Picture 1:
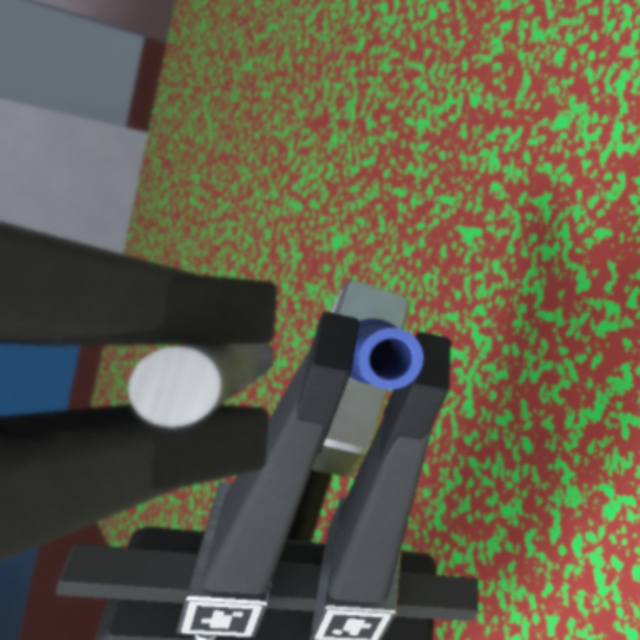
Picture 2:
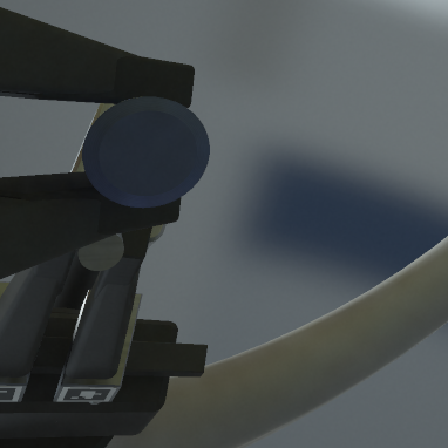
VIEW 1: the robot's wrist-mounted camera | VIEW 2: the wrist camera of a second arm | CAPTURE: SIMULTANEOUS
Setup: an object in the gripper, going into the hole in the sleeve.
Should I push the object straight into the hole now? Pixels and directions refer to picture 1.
Not yet. Tilt the object's back end 5° to the right, pivoting on its leading end. Move the object 23.9 mm to the right and 1.5 mm toward the bottom of the picture. Then push it straight in.
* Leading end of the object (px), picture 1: [249, 357]
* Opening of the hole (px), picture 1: [391, 358]
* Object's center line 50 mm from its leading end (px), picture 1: [195, 378]
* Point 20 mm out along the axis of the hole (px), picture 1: [407, 365]
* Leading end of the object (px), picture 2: [101, 251]
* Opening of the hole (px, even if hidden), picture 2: [140, 135]
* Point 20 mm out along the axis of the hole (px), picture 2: [136, 129]
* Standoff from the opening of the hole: 10.3 mm
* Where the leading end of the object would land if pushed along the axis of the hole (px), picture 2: [100, 264]
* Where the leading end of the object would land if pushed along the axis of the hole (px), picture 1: [250, 354]
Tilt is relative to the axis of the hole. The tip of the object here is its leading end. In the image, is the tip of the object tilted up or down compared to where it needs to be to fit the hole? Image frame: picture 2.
up
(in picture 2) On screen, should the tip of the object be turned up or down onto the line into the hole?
down
